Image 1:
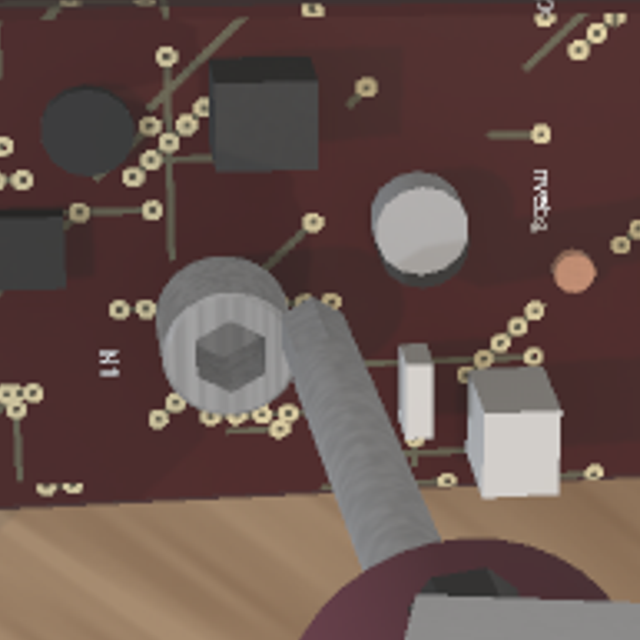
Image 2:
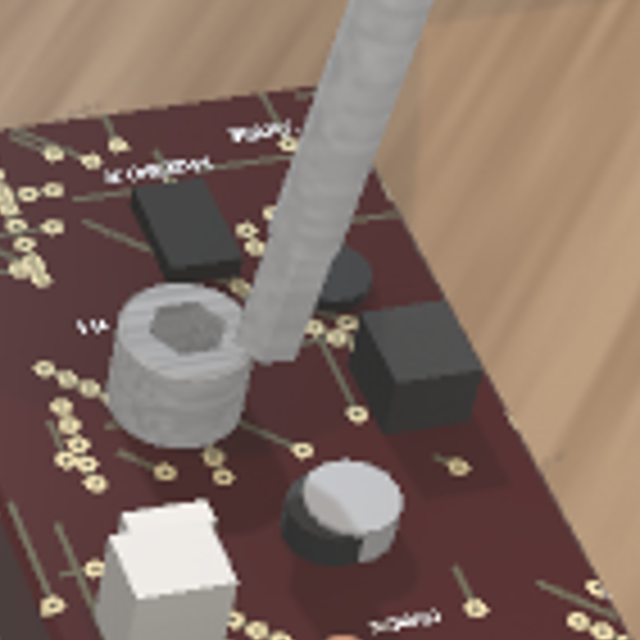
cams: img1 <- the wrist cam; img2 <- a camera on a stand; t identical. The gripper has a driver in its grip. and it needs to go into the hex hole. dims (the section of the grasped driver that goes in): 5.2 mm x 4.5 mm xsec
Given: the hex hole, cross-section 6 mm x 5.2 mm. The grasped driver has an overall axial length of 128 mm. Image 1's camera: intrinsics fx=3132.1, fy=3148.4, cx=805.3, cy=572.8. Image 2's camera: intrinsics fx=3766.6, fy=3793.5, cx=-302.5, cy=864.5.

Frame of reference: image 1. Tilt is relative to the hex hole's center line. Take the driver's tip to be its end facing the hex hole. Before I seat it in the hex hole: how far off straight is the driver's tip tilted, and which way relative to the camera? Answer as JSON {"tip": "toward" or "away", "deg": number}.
{"tip": "away", "deg": 6}
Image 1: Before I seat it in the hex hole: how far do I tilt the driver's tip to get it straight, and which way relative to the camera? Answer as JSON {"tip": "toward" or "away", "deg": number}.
{"tip": "toward", "deg": 6}
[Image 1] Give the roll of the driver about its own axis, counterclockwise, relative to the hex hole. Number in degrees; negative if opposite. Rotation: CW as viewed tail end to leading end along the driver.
0
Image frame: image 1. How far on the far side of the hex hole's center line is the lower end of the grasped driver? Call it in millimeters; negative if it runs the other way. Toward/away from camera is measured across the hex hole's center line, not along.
-2.2
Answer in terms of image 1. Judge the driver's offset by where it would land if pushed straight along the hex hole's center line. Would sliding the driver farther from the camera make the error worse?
No
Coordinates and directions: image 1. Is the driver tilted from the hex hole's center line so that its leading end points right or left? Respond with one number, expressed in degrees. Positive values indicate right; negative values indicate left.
-2
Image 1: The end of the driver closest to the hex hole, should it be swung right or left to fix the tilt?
It should be swung right.
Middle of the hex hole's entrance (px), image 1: (231, 356)
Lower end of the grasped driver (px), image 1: (311, 329)
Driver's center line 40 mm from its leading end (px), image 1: (389, 524)
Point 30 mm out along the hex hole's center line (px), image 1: (272, 545)
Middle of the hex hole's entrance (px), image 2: (188, 327)
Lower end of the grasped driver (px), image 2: (265, 343)
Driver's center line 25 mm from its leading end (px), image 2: (367, 65)
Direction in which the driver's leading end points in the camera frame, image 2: [-0.16, 0.63, 0.76]
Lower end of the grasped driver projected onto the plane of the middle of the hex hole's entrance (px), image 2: (259, 374)
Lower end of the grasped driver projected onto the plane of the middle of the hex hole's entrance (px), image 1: (306, 312)
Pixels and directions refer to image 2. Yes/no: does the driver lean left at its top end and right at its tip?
no
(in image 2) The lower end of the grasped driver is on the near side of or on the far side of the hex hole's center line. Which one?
Near side
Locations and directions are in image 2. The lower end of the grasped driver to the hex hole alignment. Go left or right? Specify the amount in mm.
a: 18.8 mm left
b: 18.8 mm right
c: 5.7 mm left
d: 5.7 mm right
c
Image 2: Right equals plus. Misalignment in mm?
5.7 mm
